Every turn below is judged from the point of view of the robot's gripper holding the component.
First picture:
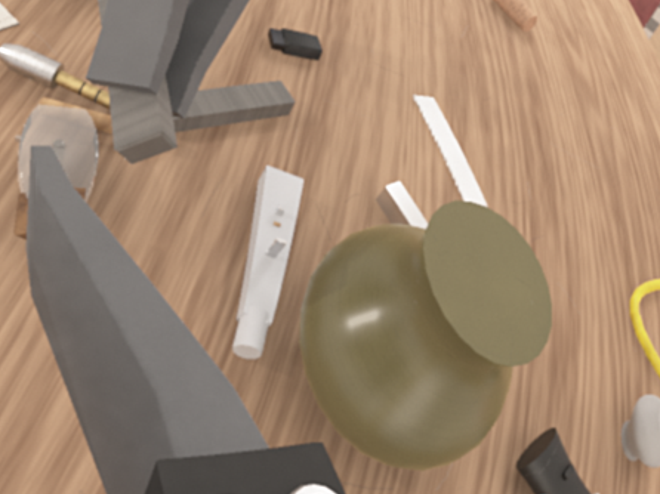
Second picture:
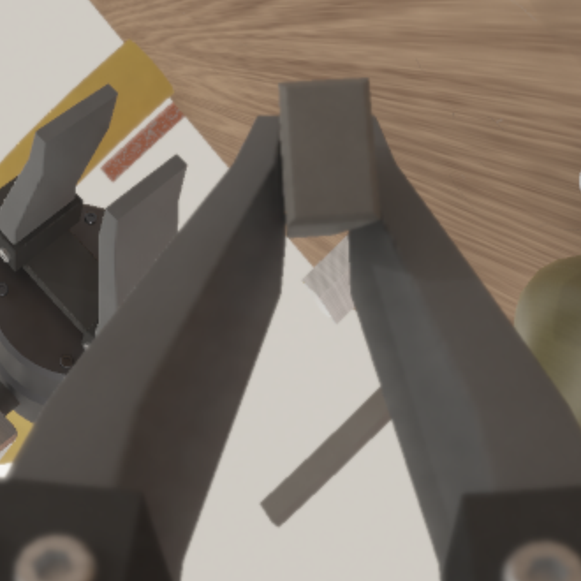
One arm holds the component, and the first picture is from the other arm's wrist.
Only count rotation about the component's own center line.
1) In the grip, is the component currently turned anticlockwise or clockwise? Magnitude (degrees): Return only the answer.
anticlockwise, 4°
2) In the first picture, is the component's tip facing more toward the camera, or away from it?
toward
